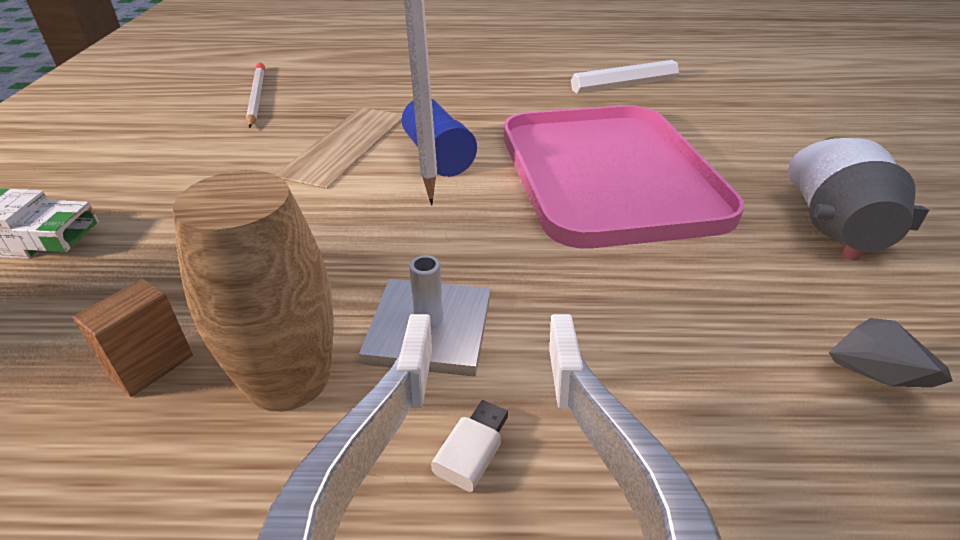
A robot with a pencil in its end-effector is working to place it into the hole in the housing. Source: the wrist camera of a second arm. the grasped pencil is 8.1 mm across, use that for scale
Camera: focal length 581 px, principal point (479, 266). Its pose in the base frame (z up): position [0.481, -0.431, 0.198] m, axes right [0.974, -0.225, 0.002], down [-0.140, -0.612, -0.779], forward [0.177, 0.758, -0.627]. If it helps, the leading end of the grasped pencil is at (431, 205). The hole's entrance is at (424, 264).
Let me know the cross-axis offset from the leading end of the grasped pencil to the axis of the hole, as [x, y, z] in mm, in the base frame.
[-9.8, -40.0, 0.0]
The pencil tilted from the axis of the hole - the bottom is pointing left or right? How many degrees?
right, 1°
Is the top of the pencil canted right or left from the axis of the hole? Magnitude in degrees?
left, 1°
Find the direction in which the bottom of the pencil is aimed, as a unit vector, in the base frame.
[0.02, -0.01, -1.00]
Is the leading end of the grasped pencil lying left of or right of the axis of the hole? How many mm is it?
right, 4.9 mm
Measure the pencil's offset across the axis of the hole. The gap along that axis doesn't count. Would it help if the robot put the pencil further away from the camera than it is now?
No
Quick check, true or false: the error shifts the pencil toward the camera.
False
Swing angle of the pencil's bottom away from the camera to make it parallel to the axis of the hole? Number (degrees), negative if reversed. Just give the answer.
0
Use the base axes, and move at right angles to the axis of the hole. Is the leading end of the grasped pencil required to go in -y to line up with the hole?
yes
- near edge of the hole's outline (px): (425, 271)
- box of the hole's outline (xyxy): [413, 257, 435, 271]
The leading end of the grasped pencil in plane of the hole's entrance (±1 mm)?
no
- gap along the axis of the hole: 3.9 mm
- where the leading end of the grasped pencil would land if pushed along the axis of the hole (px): (432, 211)
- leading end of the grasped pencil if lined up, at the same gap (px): (424, 257)
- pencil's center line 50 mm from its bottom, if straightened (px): (425, 107)
